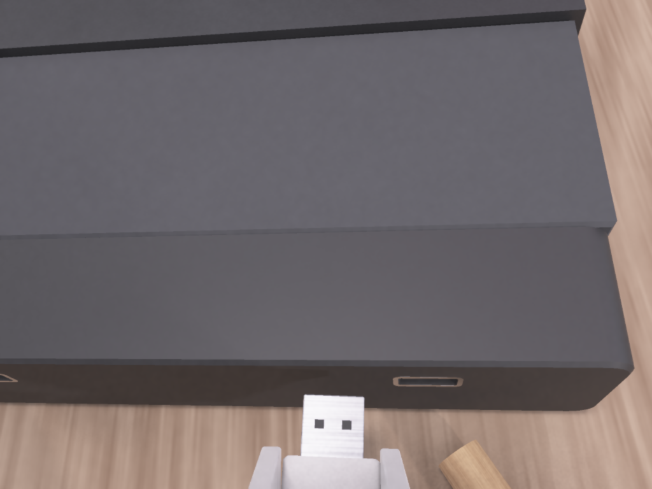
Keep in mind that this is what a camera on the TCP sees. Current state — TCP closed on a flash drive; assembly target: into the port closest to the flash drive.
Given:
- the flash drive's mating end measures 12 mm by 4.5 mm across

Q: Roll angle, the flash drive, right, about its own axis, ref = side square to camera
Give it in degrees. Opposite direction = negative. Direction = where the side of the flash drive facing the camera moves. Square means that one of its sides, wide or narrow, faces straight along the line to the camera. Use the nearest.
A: 0

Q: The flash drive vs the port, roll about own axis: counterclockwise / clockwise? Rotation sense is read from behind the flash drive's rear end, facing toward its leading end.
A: clockwise

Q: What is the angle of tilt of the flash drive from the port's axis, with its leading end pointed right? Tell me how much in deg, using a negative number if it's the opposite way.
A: 0

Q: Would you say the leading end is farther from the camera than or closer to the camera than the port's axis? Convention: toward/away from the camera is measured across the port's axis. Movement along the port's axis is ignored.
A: closer

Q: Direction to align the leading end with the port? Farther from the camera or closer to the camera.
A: farther

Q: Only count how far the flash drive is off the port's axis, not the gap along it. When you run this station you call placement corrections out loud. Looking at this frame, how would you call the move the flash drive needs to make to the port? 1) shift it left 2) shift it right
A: 2

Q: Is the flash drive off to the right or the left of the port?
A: It's off to the left.
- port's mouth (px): [427, 381]
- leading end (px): [334, 397]
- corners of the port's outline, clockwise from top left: [397, 378], [458, 378], [456, 385], [398, 384]
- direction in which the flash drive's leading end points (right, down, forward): [0.04, -0.88, 0.48]
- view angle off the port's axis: 74°
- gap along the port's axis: 0.65 cm
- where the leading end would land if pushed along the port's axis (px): [335, 366]
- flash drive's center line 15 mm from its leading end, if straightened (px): [331, 477]
